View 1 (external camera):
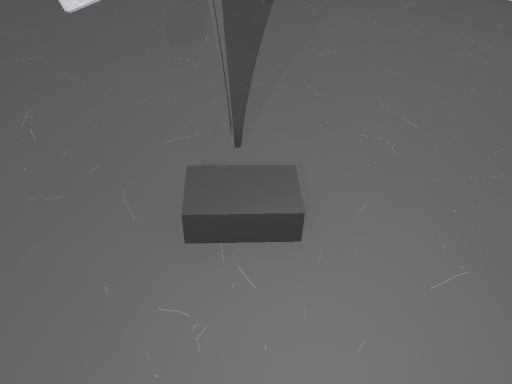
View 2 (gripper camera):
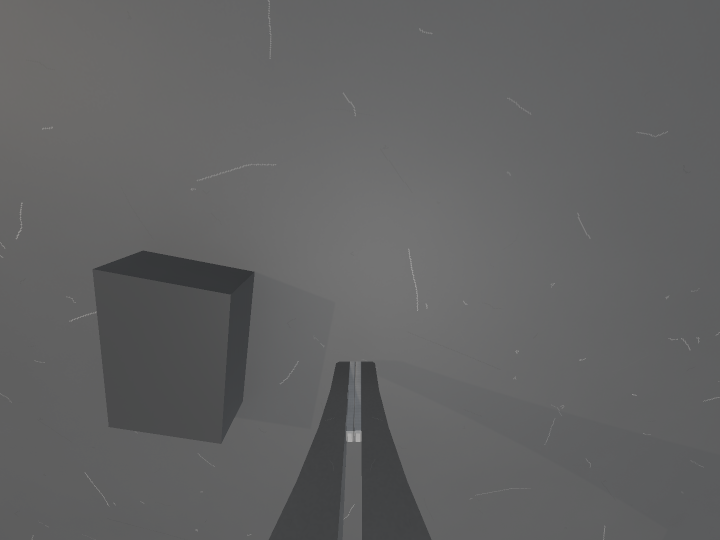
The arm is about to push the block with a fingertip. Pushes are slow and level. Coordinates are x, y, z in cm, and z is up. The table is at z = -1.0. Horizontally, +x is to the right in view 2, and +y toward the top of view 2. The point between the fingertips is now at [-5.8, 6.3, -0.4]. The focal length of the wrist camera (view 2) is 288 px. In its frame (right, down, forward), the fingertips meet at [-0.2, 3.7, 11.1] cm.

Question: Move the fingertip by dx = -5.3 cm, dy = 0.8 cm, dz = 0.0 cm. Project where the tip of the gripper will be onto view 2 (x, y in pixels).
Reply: [216, 346]

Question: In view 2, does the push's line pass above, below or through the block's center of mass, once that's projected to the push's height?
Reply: Through it

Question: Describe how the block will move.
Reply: It slides along with almost no turn.

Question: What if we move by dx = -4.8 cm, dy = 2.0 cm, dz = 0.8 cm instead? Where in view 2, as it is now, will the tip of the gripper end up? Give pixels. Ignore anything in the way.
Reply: [214, 331]

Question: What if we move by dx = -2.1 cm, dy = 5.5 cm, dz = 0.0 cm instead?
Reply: [290, 221]
